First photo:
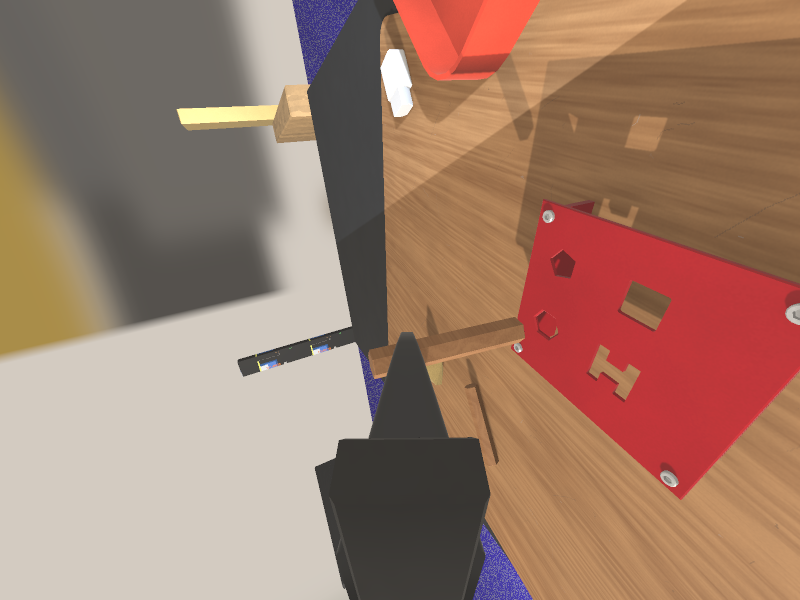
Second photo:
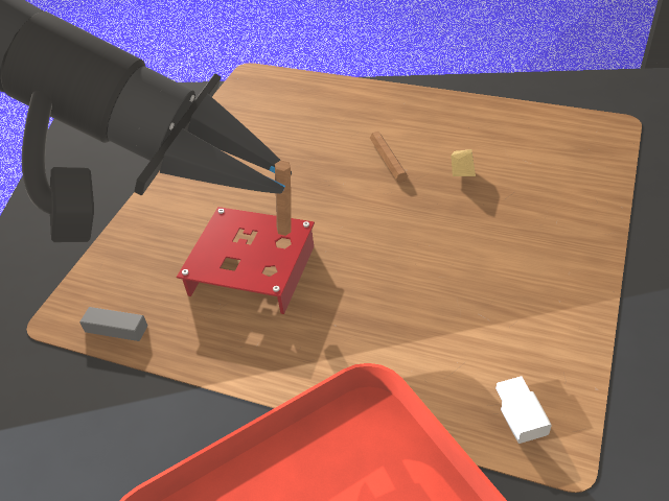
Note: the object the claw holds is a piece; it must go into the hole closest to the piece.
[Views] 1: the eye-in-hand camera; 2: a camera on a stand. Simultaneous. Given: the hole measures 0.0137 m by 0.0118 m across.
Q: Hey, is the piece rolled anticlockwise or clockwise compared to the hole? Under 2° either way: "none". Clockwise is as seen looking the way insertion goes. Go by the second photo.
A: none
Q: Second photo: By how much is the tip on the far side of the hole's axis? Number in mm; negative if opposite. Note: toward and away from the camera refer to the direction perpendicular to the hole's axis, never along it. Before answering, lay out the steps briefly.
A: The second photo: tip at (284, 230), hole at (283, 242)
The first photo: tip at (517, 329), hole at (545, 325)
Let g be the gap along the axis, d the offset away from the second photo's camera, and s the offset to the right in the second photo
s ≈ 2.2 mm
In the second photo it looks 9.1 mm out along the axis: 0.71 g + 0.7 d = 9.1
In the first photo it looks -2.4 mm across the axis (down is positive): 0.92 d - 0.39 s = -2.4
Solving: g = 14.5 mm, d = -1.7 mm
So: -1.7
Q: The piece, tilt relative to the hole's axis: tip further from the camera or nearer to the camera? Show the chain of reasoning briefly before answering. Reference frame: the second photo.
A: If it were straight, the piece would be seen about 46° from end-on
It's seen about 43° from end-on
Its tail end leans 46 - 43 = 3° nearer to the camera, so its tip points further from the camera
So: Further
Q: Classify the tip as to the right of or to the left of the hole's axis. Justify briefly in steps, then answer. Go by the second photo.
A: Tip at (284, 230), hole at (283, 242)
Gap along the axis ≈ 14.3 mm
Pushed straight in, it lands at (286, 243)
Its miss has a component of 2.8 px to the right
Scale that way ≈ 1.26 px/mm
Offset = 2.8 / 1.26 = 2.2 mm
So: Right
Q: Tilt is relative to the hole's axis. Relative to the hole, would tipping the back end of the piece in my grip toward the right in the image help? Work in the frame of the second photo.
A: No
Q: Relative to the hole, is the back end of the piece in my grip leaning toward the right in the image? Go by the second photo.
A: Yes
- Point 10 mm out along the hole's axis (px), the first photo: (528, 331)
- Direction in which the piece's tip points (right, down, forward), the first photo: [0.95, -0.18, 0.26]
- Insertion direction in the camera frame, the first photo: [0.90, -0.25, 0.35]
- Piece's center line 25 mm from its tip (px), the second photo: (283, 207)
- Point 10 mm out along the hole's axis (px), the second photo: (281, 233)
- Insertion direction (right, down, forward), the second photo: [0.07, 0.69, 0.72]
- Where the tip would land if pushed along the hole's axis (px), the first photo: (541, 321)
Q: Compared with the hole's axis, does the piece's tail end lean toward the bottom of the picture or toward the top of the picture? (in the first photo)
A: Up
